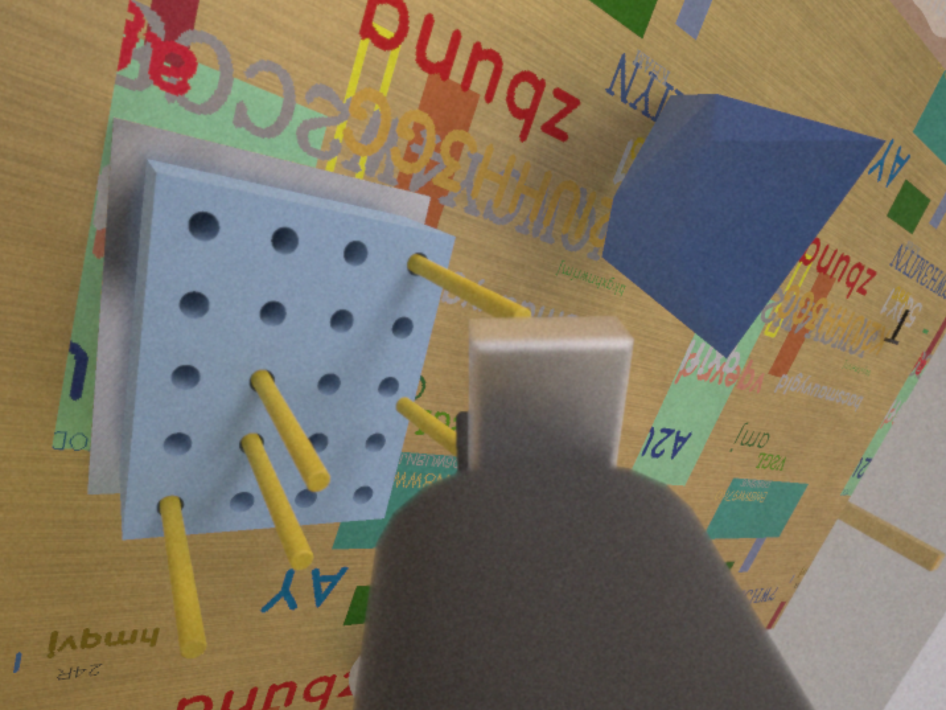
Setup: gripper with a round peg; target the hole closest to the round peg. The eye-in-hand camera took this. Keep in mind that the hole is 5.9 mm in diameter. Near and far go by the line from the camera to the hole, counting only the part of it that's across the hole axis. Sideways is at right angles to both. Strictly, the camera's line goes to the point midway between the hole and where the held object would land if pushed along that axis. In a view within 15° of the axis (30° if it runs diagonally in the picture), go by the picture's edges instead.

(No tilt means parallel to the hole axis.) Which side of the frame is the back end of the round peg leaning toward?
Right
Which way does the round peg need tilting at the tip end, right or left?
Right
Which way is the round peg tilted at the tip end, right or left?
Left
